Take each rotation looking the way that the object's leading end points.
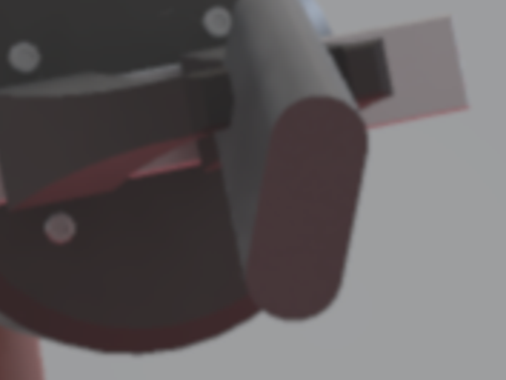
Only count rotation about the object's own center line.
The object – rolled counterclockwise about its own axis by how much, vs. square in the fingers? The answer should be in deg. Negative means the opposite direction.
18
